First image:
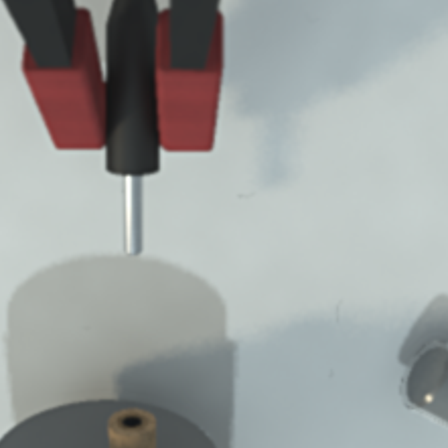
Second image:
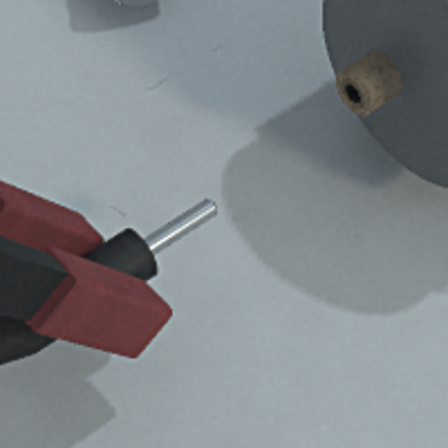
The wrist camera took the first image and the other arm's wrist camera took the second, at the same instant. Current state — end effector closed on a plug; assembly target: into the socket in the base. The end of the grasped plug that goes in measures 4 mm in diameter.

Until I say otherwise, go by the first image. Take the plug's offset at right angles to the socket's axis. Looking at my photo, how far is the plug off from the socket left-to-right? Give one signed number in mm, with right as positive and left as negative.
+1.1 mm
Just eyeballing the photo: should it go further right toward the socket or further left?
It should go further left.
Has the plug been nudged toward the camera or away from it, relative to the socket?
Away from it
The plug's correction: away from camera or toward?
Toward the camera.
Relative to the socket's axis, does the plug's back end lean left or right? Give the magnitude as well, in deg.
0°
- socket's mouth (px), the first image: (132,421)
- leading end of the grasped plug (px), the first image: (133,253)
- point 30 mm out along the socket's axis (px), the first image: (128,299)
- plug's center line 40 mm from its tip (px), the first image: (133,58)
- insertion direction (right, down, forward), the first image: [-0.02, 0.94, 0.35]
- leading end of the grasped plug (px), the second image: (213,205)
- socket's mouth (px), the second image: (352,93)
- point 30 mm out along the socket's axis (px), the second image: (240,165)
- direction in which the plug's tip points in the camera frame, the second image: [0.77, -0.49, 0.40]
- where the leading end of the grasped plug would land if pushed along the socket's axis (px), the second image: (348,117)
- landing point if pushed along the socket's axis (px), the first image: (136,402)
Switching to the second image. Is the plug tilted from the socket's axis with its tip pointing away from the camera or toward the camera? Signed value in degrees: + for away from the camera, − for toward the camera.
0
